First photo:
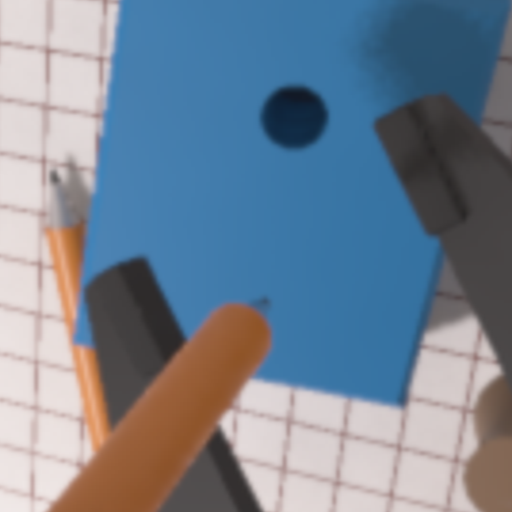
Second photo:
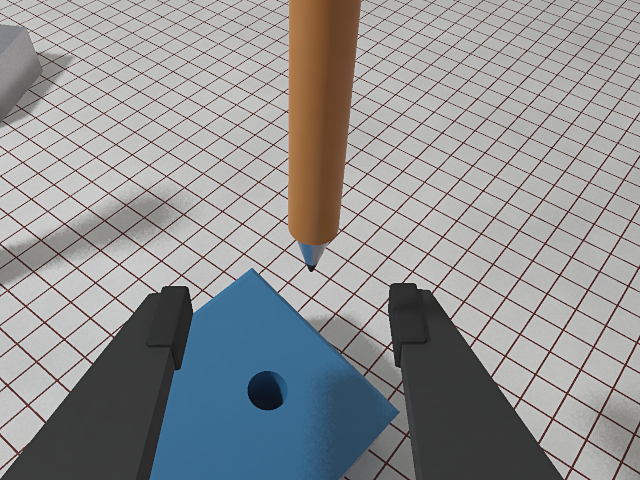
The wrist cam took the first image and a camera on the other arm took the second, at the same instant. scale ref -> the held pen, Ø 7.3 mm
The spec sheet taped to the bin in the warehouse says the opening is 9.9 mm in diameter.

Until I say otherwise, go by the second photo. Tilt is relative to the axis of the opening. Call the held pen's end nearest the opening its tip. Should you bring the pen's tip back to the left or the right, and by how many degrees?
The left, 10°
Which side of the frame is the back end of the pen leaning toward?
Left
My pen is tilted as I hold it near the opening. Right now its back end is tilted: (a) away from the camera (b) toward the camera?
a
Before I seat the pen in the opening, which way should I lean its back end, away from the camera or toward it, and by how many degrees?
Toward the camera, by 6 degrees.
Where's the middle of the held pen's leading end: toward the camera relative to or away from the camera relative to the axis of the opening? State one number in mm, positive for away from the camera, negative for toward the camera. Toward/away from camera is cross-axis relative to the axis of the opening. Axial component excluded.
-1.2
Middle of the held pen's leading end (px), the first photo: (265, 300)
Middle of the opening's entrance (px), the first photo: (294, 117)
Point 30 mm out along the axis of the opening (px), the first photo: (279, 187)
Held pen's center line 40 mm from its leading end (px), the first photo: (142, 460)
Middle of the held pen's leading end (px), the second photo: (311, 270)
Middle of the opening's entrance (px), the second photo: (267, 390)
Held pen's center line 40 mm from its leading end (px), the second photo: (322, 42)
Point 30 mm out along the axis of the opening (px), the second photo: (283, 343)
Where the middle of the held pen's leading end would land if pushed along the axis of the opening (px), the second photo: (267, 395)
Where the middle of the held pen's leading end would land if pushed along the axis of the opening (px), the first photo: (299, 124)
